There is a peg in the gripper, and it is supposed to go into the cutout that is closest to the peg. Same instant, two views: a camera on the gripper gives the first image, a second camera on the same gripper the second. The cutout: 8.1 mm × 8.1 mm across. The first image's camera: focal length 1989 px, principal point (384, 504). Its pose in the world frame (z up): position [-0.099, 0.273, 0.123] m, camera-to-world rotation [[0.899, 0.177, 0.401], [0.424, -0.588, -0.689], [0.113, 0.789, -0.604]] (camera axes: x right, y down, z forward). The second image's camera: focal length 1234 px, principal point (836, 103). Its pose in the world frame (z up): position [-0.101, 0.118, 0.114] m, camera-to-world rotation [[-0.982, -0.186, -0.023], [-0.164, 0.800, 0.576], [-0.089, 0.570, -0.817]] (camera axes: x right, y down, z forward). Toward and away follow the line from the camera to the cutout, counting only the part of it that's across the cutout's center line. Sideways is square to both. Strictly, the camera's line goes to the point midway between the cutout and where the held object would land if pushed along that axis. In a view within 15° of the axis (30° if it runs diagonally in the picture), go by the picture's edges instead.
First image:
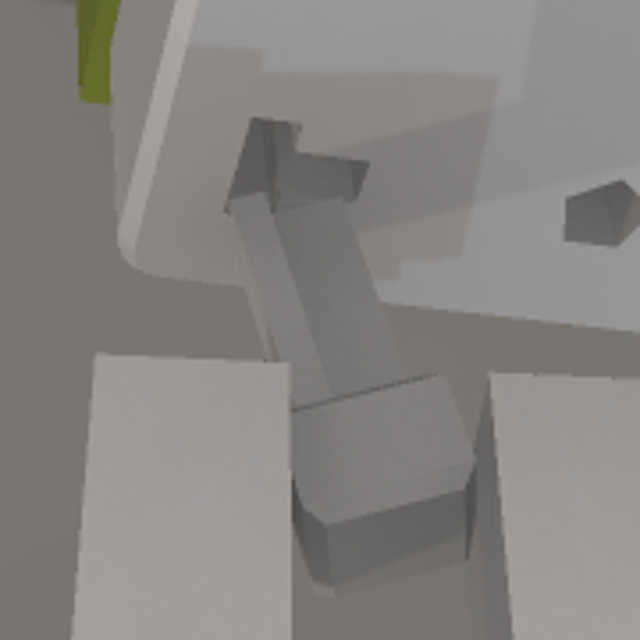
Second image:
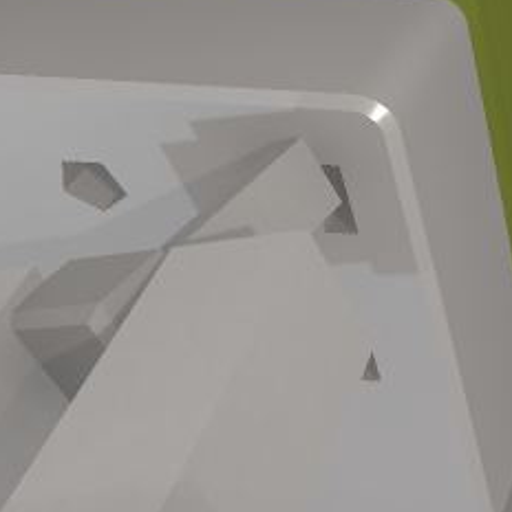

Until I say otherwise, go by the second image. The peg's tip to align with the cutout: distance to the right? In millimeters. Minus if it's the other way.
2.2
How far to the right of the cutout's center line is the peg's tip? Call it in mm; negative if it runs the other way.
-2.2
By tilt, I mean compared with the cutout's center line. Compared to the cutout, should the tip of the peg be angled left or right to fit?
Left.
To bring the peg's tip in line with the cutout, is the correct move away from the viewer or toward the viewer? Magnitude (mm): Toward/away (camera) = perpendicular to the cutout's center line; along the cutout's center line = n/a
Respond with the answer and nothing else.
2.7 mm away
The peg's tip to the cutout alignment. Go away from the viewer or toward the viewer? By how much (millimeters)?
2.7 mm away
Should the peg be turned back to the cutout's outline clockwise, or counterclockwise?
clockwise
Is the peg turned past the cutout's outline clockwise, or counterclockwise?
counterclockwise
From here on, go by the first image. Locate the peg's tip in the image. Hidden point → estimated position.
(288, 224)
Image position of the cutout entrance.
(300, 174)
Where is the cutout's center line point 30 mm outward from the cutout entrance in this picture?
(350, 564)
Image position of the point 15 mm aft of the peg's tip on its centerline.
(352, 409)
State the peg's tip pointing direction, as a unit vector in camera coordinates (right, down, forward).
[-0.27, -0.81, 0.52]
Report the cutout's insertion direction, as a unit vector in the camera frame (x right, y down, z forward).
[-0.11, -0.79, 0.60]
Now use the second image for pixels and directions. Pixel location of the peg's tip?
(292, 174)
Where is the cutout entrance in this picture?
(306, 198)
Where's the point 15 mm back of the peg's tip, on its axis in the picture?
(175, 282)
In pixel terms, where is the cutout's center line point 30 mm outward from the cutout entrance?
(121, 462)
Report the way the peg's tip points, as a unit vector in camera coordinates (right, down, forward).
[0.26, -0.53, 0.81]
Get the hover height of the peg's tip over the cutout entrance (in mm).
0.8
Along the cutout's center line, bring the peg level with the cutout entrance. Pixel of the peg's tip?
(296, 168)
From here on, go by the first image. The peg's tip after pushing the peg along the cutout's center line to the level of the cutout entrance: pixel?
(287, 214)
